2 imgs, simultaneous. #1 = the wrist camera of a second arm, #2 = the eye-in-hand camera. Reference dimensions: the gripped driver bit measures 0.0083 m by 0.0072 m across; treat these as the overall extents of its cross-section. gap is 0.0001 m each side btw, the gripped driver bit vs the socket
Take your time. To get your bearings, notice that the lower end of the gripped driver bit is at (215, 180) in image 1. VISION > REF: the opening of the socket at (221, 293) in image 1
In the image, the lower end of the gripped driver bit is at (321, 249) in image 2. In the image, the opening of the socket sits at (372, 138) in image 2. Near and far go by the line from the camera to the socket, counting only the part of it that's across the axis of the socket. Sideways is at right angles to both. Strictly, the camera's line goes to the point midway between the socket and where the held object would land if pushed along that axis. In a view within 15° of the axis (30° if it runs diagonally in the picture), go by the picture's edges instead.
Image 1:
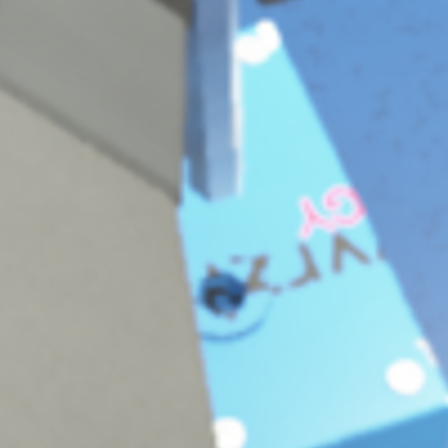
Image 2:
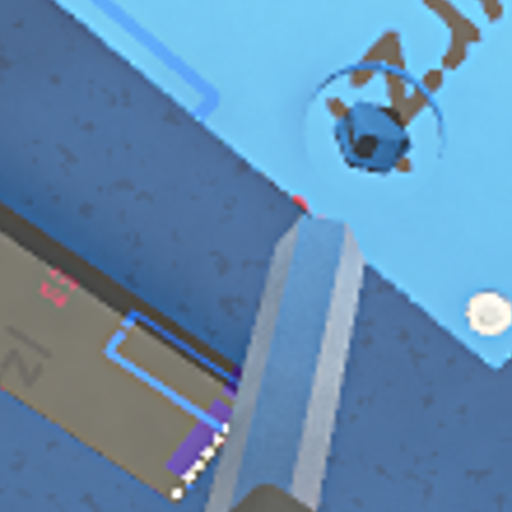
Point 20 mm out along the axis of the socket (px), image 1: (217, 217)
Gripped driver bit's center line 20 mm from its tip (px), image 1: (210, 107)
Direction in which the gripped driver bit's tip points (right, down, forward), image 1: [0.04, 0.54, 0.84]
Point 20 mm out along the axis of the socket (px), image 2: (338, 211)
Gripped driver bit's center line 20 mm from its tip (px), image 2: (294, 367)
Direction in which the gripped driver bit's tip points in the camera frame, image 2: [0.04, -0.62, 0.78]
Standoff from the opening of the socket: 0.029 m
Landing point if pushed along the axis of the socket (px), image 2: (372, 138)
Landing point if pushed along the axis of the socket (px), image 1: (222, 293)
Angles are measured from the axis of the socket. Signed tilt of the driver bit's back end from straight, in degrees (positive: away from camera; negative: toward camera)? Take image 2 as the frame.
+4°
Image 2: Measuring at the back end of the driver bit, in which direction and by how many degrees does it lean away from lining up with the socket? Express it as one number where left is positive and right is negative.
-6°
